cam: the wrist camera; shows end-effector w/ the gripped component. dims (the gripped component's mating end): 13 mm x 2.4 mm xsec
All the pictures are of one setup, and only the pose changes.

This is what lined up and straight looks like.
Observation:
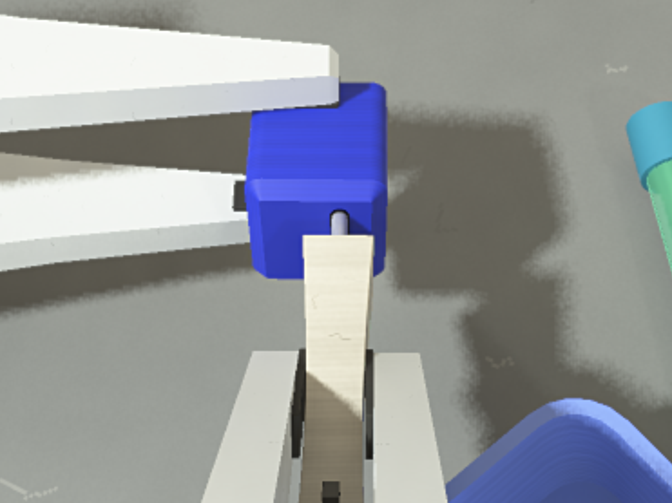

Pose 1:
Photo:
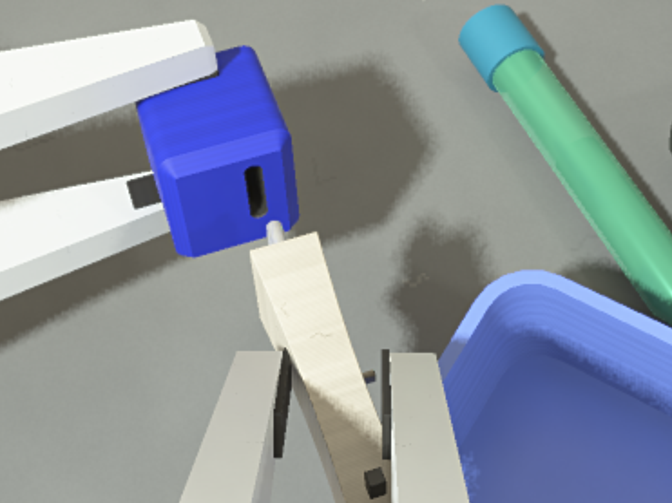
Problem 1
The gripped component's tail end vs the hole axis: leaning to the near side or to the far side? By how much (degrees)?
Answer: 0.0°
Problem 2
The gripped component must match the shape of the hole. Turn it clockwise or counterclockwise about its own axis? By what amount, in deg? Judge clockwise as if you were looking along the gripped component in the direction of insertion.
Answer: 0.0°
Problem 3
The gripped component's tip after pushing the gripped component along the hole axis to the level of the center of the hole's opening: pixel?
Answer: (256, 192)
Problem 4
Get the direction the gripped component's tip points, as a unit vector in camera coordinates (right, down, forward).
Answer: [-0.32, -0.70, 0.63]
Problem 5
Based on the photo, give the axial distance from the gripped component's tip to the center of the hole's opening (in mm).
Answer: 11.7
